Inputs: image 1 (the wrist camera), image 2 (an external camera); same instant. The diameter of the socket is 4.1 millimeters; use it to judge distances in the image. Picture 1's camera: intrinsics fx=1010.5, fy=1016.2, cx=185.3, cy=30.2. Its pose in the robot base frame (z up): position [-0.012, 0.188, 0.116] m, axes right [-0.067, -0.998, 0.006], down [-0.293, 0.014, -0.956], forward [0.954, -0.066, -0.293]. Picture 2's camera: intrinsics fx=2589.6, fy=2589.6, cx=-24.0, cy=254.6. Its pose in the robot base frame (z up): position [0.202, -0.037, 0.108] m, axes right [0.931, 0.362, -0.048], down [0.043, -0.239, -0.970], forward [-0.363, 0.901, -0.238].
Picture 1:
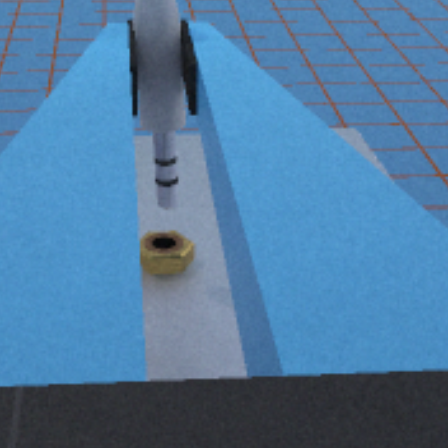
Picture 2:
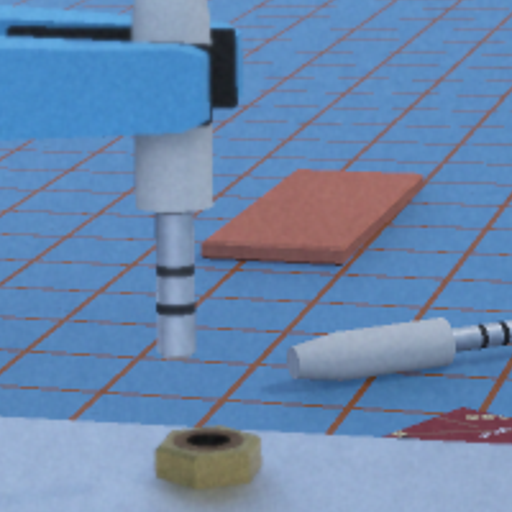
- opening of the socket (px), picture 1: (163, 243)
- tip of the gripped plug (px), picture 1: (168, 205)
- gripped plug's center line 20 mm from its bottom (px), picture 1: (160, 87)
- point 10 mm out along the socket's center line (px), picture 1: (163, 187)
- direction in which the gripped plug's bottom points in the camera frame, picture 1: [0.05, 0.95, 0.30]
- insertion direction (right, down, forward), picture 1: [-0.01, 0.96, 0.29]
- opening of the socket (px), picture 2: (208, 440)
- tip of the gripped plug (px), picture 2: (177, 357)
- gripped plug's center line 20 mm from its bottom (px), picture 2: (172, 140)
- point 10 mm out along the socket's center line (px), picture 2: (205, 335)
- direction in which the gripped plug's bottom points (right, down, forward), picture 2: [0.03, 0.98, 0.18]
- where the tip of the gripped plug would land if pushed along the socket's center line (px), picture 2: (179, 440)
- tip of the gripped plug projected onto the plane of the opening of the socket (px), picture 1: (168, 250)
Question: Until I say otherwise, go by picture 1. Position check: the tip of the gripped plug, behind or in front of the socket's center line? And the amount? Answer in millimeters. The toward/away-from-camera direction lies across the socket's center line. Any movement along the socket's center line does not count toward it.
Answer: in front, 2.5 mm
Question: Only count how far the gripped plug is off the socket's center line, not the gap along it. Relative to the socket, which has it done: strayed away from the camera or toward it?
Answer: toward
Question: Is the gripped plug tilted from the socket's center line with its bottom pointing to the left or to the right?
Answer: right
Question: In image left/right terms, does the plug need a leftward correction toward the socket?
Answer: Yes
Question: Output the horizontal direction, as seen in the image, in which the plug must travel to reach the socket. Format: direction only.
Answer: left
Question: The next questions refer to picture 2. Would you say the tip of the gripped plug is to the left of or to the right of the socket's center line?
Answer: left
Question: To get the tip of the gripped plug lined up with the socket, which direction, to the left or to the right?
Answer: right
